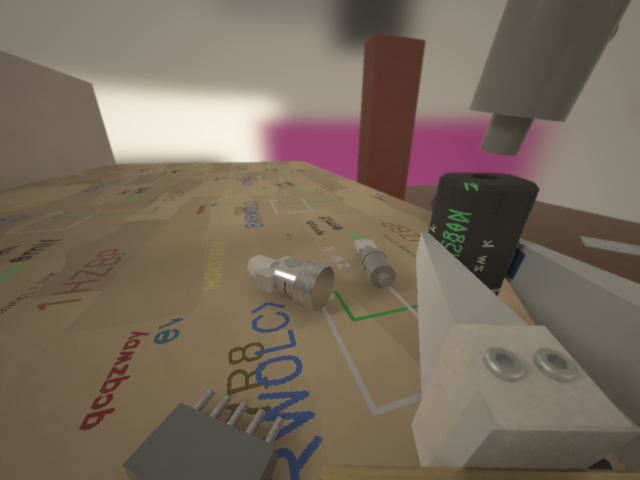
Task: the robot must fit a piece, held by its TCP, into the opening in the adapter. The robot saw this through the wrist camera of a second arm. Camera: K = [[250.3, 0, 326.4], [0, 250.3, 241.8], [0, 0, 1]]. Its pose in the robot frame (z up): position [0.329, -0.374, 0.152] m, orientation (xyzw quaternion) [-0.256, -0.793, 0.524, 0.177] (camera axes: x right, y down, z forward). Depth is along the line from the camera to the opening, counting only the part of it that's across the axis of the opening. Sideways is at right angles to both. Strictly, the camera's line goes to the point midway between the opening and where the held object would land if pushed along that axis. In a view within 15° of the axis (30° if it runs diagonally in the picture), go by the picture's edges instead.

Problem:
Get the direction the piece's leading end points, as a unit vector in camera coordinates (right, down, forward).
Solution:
[-0.10, 0.84, 0.53]
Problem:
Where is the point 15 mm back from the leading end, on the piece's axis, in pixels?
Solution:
(530, 78)
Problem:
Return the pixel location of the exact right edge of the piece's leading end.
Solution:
(515, 155)
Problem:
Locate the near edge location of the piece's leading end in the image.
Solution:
(496, 154)
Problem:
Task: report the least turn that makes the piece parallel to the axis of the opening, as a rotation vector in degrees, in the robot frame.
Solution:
[7, 2, 0]
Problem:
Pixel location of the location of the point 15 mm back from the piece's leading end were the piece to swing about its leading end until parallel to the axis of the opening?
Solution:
(519, 78)
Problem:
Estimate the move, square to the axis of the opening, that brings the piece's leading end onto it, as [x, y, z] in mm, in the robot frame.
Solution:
[-31.0, -13.5, 2.4]
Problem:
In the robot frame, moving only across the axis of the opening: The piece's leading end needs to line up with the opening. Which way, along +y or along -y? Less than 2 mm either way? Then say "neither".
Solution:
-y
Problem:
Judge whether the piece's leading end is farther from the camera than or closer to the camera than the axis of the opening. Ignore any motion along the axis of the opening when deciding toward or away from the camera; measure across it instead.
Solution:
Closer
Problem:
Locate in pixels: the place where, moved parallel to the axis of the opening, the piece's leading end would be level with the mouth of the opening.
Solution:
(482, 201)
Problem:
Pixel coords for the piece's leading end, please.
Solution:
(497, 151)
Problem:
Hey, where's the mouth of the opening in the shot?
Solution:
(484, 176)
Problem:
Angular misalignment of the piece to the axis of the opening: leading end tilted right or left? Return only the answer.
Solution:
Left
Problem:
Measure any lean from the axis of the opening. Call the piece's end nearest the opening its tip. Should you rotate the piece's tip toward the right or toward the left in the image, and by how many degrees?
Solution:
Toward the right, 7°
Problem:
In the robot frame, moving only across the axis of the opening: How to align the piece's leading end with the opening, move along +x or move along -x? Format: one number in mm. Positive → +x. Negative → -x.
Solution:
-31.0
